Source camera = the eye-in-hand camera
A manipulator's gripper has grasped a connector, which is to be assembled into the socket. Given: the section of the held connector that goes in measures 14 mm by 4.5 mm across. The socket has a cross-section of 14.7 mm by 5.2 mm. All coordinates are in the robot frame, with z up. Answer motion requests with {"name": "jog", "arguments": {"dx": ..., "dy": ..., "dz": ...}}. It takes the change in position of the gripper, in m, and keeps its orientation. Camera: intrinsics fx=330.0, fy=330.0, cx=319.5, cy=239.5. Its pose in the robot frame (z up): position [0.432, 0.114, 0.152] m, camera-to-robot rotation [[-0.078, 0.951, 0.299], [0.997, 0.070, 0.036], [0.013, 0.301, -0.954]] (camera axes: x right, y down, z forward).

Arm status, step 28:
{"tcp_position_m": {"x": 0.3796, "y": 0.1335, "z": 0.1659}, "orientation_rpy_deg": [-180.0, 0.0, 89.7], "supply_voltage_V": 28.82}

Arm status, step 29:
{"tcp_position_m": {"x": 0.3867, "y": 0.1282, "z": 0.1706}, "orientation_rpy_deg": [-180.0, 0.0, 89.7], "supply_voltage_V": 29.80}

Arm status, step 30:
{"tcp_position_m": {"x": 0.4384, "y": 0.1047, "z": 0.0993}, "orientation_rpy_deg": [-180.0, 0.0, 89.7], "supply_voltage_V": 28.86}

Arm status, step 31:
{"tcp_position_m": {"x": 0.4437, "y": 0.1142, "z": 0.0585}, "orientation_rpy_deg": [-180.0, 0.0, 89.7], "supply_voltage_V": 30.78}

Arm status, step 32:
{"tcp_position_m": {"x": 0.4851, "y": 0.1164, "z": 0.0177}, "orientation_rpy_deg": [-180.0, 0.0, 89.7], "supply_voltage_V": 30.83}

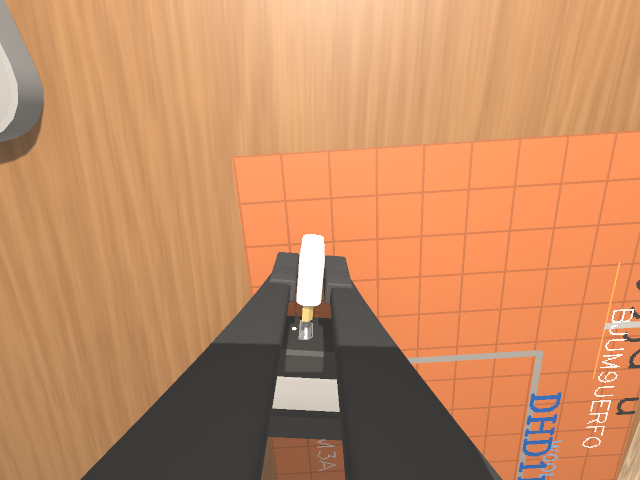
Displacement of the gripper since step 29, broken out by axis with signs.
{"x": 0.0984, "y": -0.0118, "z": -0.1529}
